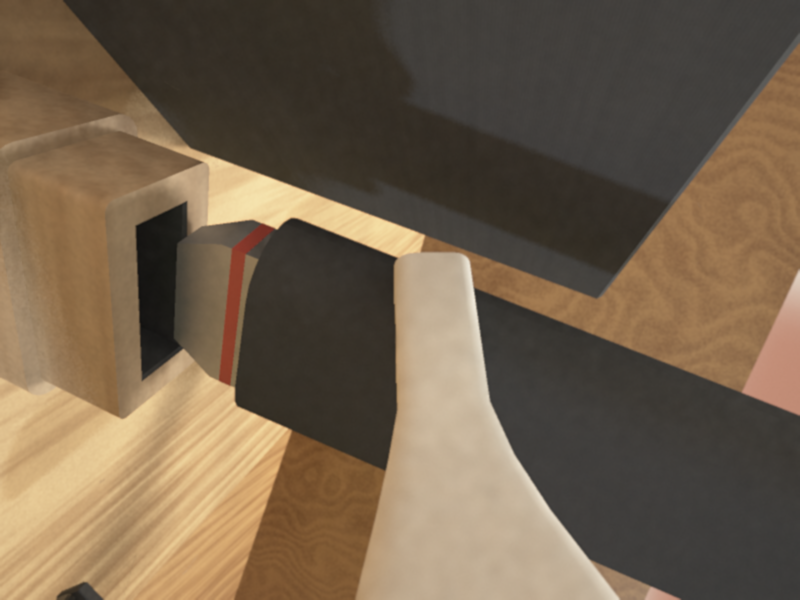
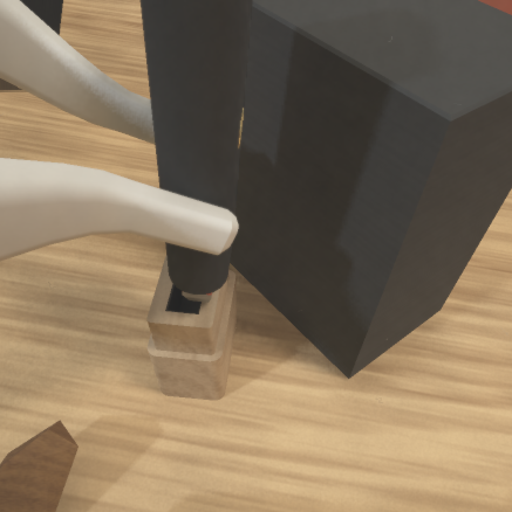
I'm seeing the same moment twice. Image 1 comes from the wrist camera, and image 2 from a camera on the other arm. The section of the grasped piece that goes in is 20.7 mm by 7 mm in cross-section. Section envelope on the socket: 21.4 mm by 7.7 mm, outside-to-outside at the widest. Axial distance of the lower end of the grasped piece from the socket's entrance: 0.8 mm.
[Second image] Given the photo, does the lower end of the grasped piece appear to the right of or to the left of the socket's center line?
right

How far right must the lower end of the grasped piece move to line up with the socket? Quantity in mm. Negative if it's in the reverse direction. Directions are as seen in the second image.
-3.3

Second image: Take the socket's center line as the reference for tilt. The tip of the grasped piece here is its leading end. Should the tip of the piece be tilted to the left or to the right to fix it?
The tip should be tilted to the right.

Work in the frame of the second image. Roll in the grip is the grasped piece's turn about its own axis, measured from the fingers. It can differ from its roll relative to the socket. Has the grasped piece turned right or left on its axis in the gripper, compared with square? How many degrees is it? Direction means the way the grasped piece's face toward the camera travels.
15 degrees left

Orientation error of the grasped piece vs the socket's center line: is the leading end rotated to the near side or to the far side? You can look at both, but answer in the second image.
far side

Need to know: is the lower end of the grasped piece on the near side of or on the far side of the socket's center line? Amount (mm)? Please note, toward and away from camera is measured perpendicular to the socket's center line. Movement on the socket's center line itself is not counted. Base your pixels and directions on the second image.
0.7 mm to the near side

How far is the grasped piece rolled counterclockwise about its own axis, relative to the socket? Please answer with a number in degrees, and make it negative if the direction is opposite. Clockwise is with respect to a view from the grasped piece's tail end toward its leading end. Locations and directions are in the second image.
+2

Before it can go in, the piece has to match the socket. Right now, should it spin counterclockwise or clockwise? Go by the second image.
clockwise
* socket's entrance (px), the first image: (163, 294)
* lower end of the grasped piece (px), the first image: (187, 283)
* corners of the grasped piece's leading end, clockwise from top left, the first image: (177, 243), (201, 226), (195, 317), (173, 338)
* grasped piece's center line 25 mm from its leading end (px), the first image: (369, 359)
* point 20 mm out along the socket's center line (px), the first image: (307, 356)
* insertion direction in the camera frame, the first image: [-0.91, -0.36, 0.21]
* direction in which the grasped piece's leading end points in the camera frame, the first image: [-0.92, -0.37, 0.11]
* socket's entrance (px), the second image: (190, 280)
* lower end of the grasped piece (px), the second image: (202, 279)
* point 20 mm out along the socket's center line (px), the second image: (181, 220)
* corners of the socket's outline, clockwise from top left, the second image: (183, 250), (210, 253), (197, 313), (167, 310)
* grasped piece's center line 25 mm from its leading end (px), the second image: (202, 206)
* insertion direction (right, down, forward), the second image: [-0.07, 0.55, 0.83]
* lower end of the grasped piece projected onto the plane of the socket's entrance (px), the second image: (202, 281)
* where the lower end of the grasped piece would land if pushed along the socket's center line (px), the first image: (182, 281)
